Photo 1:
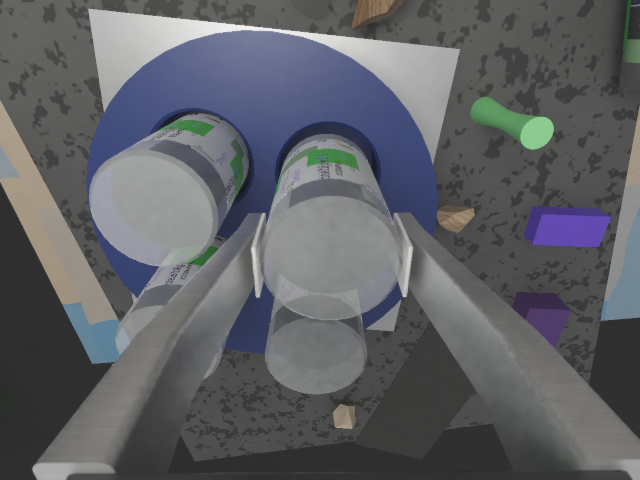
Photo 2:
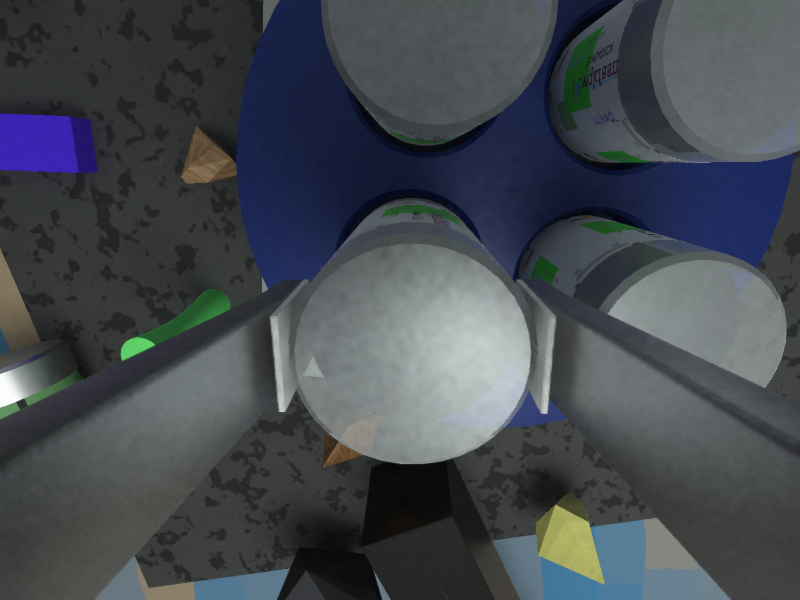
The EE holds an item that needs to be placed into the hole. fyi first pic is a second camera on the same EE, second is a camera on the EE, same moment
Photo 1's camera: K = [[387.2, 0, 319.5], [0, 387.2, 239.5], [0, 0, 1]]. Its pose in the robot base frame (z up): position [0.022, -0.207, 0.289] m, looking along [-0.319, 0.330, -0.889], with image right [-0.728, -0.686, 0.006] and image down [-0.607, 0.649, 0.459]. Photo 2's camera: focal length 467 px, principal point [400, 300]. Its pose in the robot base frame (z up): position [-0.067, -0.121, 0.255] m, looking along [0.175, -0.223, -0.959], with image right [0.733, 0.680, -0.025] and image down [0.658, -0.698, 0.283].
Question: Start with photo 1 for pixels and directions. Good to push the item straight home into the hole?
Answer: Yes. It's lined up and straight, so guide it straight in.
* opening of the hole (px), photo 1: [327, 175]
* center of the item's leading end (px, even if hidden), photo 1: [326, 178]
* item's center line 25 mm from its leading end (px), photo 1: [326, 191]
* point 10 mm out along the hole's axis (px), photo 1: [328, 180]
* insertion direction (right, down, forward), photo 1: [-0.01, -0.46, 0.89]
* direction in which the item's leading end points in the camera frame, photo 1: [-0.01, -0.46, 0.89]
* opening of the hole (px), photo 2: [409, 266]
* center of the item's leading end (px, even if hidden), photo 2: [411, 262]
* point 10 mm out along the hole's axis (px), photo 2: [409, 271]
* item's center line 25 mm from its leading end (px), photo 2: [411, 275]
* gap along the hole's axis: 0 mm
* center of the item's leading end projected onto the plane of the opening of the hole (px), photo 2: [411, 262]
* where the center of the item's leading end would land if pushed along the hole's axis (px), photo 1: [326, 178]
